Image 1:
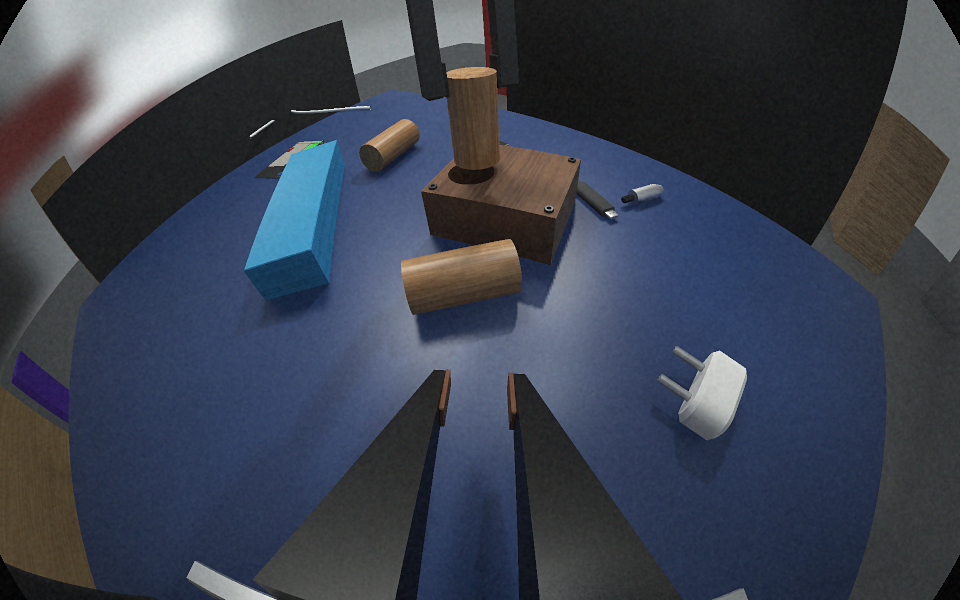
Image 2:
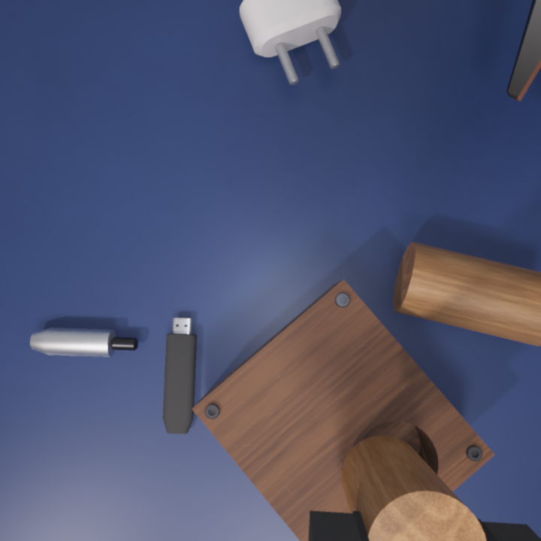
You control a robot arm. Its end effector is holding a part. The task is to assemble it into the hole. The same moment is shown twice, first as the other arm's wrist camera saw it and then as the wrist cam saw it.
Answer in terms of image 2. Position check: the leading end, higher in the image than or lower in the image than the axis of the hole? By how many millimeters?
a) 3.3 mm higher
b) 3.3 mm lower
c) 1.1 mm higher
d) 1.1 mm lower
b
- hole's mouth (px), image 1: [471, 172]
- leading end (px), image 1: [477, 158]
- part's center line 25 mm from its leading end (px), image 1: [474, 123]
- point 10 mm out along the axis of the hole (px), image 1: [470, 159]
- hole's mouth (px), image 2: [396, 463]
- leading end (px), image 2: [383, 478]
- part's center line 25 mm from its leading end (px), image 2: [398, 503]
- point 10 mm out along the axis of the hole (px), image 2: [402, 471]
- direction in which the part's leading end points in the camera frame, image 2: [0.02, 0.07, 1.00]
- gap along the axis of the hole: 7.0 mm
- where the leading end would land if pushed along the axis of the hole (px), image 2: [379, 472]
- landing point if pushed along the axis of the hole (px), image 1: [477, 167]
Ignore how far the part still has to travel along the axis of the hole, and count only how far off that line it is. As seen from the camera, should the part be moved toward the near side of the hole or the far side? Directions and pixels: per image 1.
near
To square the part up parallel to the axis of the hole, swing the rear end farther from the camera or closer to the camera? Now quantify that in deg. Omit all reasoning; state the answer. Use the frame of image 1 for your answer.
0°
